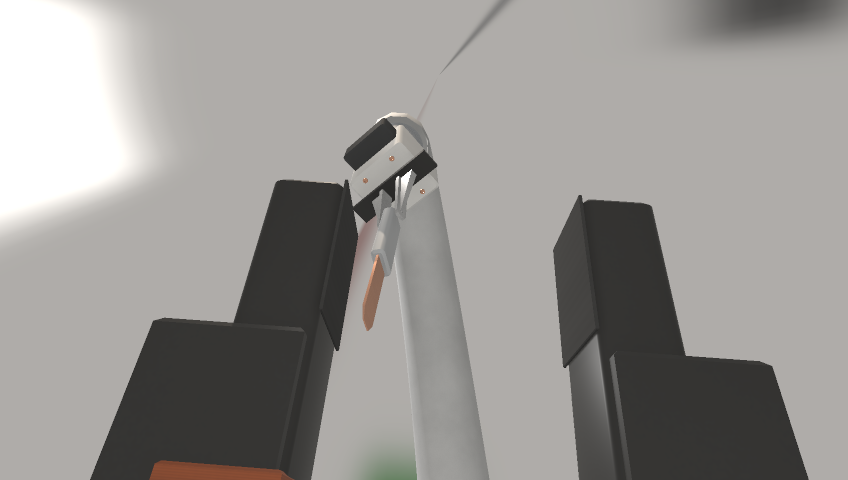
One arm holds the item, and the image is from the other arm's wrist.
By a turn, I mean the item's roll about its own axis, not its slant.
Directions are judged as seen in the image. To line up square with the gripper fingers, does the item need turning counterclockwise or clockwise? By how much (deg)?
Counterclockwise, 28 deg
